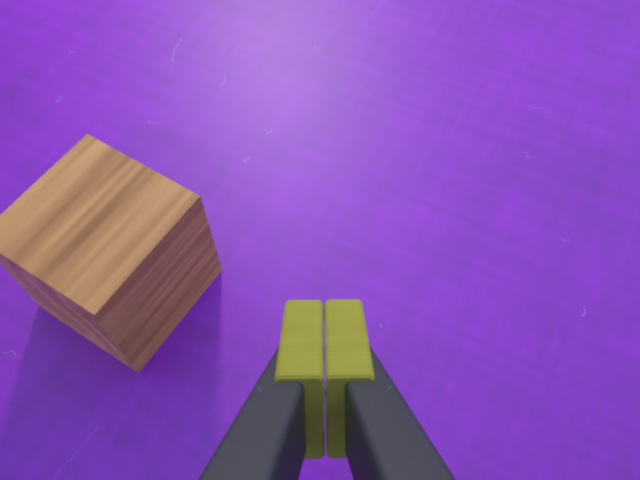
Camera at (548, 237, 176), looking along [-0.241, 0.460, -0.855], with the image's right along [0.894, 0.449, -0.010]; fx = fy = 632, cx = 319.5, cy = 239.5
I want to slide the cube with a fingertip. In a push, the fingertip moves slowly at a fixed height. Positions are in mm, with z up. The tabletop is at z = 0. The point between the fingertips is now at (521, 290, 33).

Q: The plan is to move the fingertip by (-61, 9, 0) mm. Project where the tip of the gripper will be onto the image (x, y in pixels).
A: (136, 214)

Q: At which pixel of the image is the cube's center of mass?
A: (113, 255)

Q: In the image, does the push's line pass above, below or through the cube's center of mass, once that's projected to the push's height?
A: Above it

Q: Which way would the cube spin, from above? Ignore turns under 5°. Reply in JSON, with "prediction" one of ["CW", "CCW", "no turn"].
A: {"prediction": "CCW"}

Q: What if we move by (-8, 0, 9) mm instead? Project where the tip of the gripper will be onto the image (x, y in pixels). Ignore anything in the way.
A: (294, 305)

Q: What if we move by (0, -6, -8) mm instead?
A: (313, 365)
